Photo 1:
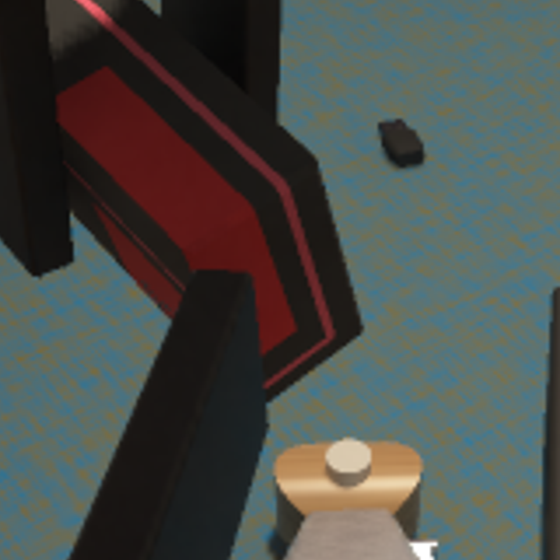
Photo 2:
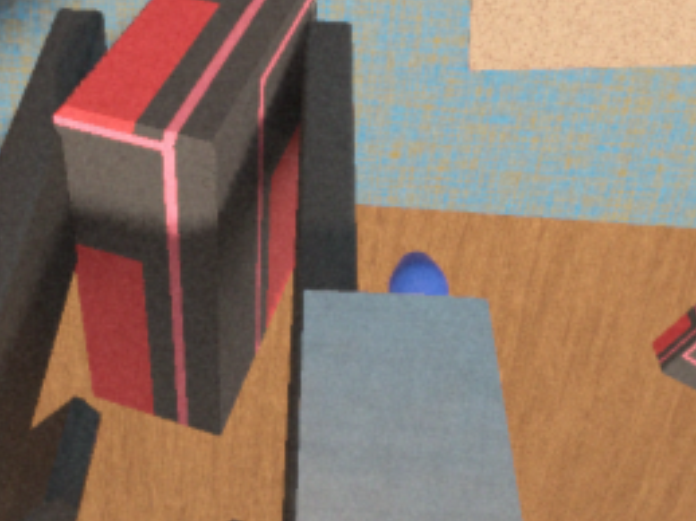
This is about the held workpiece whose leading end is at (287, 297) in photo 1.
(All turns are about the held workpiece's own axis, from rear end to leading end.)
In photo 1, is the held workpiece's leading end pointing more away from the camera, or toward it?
Toward
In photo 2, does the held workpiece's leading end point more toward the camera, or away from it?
Away
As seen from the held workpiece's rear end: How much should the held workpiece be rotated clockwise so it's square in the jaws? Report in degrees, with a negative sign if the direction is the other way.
-16.1
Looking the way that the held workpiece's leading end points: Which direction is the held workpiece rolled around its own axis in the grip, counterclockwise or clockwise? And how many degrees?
16.1° clockwise
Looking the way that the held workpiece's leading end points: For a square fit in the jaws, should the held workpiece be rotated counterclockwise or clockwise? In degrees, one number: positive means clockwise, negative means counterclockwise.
-16.1
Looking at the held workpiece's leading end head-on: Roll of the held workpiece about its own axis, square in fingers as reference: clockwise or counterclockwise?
Counterclockwise
